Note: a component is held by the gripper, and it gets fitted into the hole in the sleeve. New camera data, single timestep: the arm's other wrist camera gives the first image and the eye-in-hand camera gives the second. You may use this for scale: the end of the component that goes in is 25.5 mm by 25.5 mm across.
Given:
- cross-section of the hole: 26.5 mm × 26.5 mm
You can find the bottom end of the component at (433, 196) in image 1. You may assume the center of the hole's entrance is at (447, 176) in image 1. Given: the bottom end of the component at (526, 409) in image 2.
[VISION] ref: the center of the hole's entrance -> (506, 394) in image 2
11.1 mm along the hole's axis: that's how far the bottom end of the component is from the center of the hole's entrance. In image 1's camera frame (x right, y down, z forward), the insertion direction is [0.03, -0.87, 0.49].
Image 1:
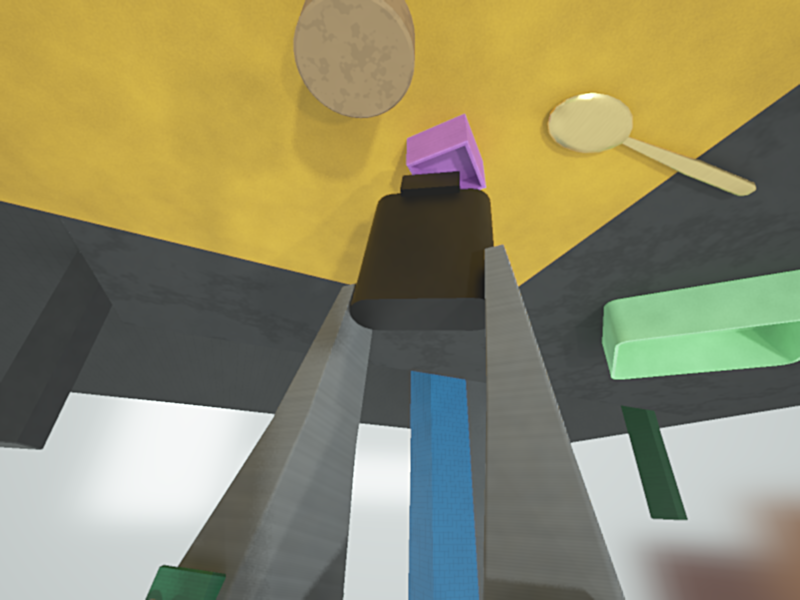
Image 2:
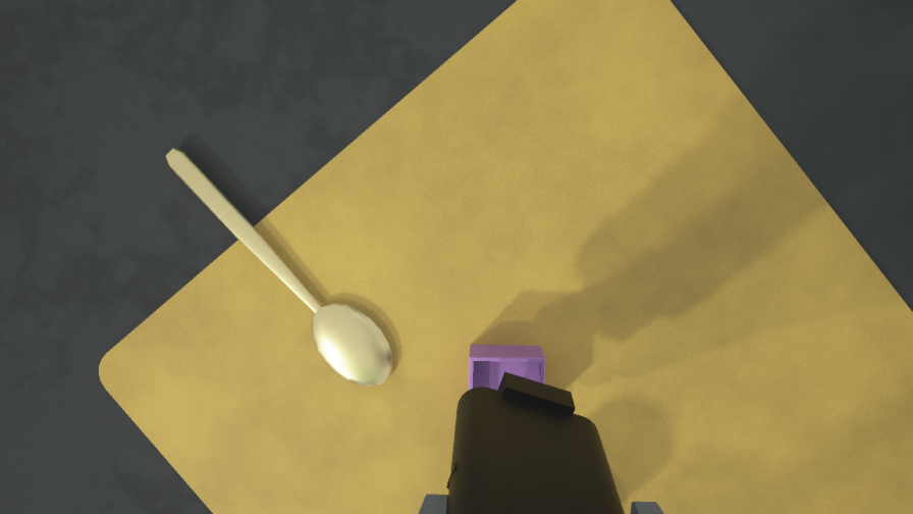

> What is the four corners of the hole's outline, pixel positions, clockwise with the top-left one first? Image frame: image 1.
(410, 166), (465, 145), (481, 186), (432, 203)
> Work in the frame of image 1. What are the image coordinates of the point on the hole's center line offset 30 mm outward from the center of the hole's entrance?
(449, 224)
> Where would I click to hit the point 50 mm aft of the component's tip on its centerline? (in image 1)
(426, 271)
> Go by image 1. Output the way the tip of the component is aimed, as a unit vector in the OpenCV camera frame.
[0.11, -0.77, 0.63]
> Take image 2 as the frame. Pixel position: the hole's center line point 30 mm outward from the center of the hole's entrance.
(509, 424)
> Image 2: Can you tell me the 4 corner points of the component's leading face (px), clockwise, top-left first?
(505, 371), (568, 391), (545, 444), (485, 426)
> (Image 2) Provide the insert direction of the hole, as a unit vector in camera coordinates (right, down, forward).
[0.05, -0.10, 0.99]
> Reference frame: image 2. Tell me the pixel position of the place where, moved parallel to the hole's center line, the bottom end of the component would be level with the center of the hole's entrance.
(524, 398)
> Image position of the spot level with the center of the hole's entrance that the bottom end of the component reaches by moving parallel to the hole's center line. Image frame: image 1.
(432, 179)
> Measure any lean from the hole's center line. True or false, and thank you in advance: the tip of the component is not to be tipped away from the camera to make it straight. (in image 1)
True
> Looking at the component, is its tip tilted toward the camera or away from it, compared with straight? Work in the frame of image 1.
away
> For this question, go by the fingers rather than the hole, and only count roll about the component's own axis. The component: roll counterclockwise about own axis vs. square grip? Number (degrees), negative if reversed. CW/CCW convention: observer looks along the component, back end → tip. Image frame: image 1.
-17.3
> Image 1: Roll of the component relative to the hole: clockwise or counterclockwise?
Clockwise
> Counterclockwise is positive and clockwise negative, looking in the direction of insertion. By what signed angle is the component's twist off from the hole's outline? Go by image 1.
-17.3°
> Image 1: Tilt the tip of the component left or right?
Left
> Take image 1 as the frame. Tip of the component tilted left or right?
Right
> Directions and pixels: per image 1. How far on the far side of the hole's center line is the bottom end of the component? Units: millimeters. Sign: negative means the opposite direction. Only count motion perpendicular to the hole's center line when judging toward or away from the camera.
0.9
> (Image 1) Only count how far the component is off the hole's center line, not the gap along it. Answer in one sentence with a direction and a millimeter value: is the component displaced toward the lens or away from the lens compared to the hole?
It is displaced 0.9 mm away from the lens.
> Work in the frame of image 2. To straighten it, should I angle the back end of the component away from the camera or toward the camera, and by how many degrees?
Toward the camera, 11.0 degrees
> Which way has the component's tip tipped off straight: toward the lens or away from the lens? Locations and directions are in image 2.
Toward the lens, by 11.0°.
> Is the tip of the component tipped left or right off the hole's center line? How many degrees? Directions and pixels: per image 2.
Right, 2.0°
